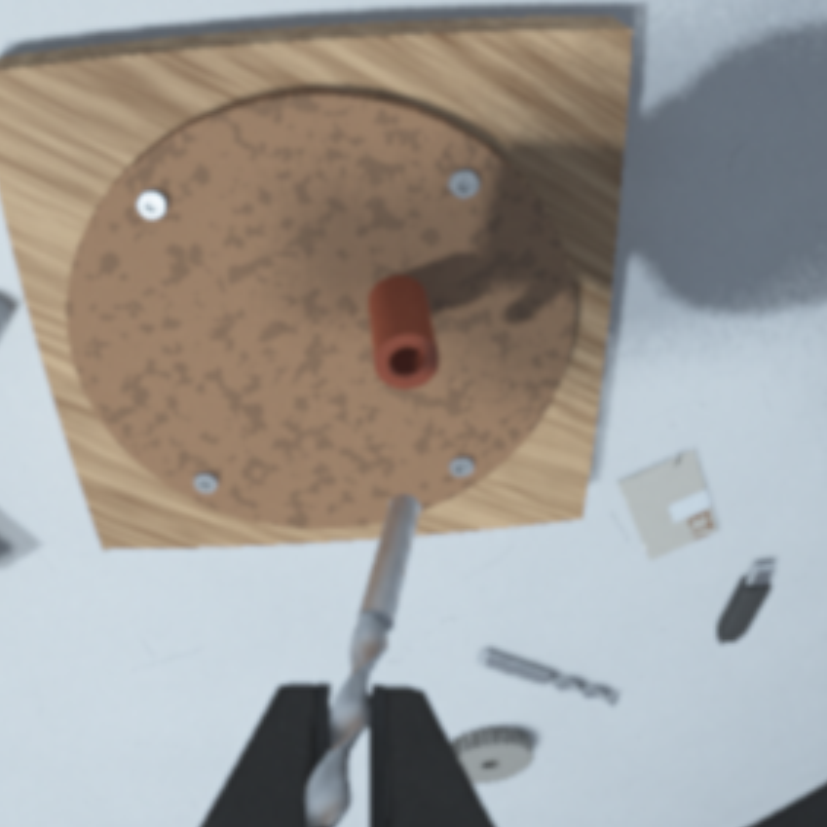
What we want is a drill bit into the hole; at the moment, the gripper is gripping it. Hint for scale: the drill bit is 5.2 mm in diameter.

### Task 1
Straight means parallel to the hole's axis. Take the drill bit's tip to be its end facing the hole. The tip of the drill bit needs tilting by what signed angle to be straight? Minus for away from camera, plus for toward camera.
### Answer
+8°
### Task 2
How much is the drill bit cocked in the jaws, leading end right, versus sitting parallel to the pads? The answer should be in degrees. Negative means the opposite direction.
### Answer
11
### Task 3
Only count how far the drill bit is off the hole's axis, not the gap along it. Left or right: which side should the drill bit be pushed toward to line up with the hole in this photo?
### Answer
right
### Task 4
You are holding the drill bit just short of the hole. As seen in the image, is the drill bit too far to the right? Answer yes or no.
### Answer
No
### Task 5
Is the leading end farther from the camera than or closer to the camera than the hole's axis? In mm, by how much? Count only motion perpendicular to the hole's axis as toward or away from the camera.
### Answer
farther, 12.5 mm
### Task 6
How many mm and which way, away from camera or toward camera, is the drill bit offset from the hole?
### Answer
12.5 mm away from the camera.
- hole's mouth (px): [407, 362]
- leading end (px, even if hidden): [405, 504]
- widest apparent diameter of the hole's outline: 36 px
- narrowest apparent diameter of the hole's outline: 29 px
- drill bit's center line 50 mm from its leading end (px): [342, 746]
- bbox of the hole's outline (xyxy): [389, 347, 424, 377]
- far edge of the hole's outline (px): [409, 377]
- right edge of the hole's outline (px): [424, 360]
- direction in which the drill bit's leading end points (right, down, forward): [0.16, -0.35, 0.92]
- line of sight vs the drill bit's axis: 38 degrees
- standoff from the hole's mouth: 22.6 mm
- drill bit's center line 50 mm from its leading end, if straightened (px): [439, 774]
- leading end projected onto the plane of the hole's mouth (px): [394, 420]
